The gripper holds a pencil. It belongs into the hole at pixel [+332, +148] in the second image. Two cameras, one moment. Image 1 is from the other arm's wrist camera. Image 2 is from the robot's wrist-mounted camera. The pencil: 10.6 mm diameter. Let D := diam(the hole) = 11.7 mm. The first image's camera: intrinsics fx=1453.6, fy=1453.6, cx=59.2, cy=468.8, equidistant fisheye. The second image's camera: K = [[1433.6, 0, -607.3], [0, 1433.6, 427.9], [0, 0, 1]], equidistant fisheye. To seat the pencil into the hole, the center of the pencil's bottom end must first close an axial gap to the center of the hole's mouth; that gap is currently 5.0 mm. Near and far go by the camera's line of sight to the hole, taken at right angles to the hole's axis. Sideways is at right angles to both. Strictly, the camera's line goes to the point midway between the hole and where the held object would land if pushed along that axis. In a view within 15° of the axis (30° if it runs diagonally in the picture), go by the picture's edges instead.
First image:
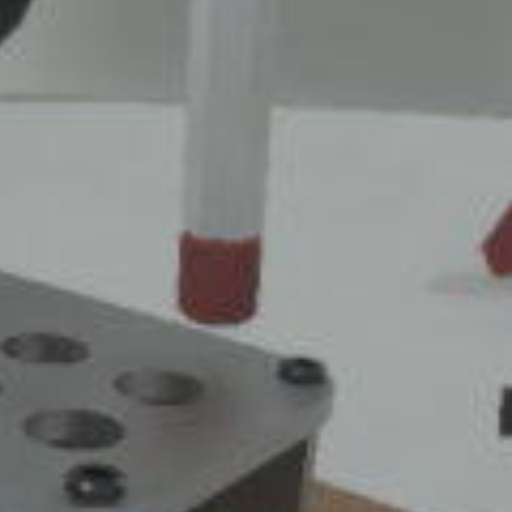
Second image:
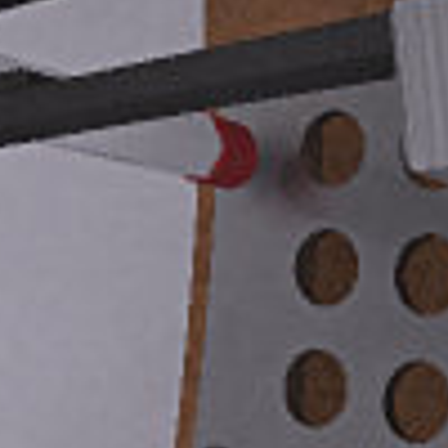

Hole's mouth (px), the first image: (161, 387)
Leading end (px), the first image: (216, 315)
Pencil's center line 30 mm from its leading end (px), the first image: (230, 88)
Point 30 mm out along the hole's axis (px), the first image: (184, 147)
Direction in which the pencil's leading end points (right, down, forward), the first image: [-0.02, 0.90, 0.44]
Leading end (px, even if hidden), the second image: (232, 156)
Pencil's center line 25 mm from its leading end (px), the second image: (145, 132)
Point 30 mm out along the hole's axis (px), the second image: (230, 110)
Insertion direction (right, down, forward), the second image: [0.91, 0.03, 0.41]
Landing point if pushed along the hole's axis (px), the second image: (248, 161)
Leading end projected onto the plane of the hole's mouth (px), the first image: (212, 351)
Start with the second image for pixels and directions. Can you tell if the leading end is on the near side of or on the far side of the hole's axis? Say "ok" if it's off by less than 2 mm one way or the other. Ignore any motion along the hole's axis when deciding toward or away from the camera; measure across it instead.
Far side
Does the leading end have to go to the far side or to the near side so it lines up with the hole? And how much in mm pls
Near side, 14 mm
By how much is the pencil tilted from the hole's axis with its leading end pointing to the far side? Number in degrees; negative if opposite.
2.5
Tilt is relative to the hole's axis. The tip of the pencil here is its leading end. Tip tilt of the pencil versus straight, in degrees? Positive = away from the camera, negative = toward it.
+2.5°
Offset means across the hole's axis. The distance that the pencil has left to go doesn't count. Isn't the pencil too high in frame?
No
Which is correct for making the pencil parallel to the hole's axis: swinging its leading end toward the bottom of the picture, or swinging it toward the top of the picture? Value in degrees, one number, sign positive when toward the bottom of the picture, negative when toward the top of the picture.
1.0
